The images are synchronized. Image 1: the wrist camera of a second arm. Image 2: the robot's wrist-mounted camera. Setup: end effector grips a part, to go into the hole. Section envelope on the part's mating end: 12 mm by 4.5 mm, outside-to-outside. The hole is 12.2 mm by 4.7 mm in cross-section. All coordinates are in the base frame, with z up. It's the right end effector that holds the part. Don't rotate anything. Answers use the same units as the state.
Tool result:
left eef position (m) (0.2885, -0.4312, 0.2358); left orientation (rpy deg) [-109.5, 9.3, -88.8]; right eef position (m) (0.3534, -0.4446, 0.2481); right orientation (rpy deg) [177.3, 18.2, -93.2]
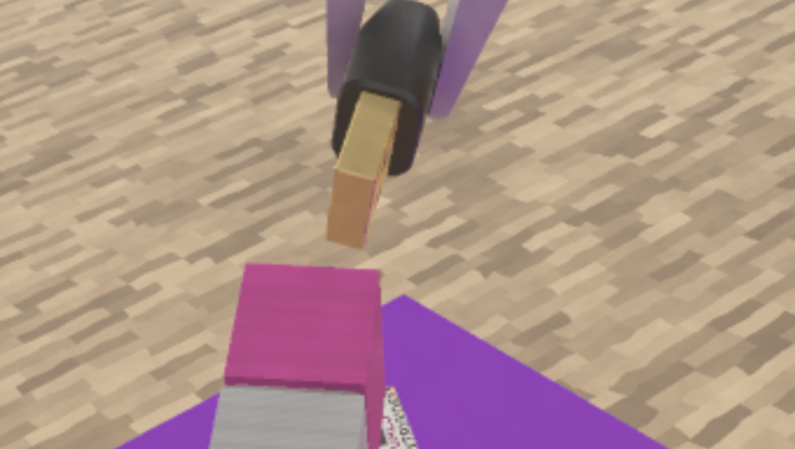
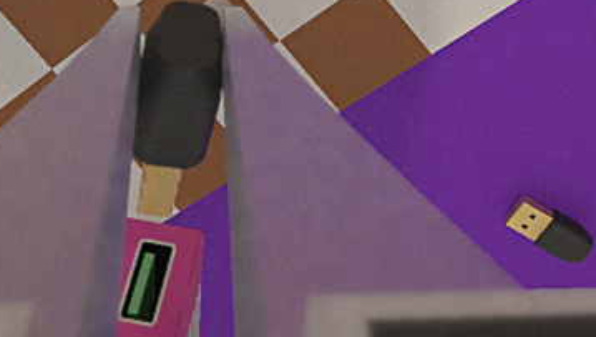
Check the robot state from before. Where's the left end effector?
(0.2885, -0.4312, 0.2358)
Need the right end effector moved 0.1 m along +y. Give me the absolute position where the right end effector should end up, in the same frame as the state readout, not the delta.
(0.3534, -0.3446, 0.2481)
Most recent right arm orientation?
[177.3, 18.2, -93.2]
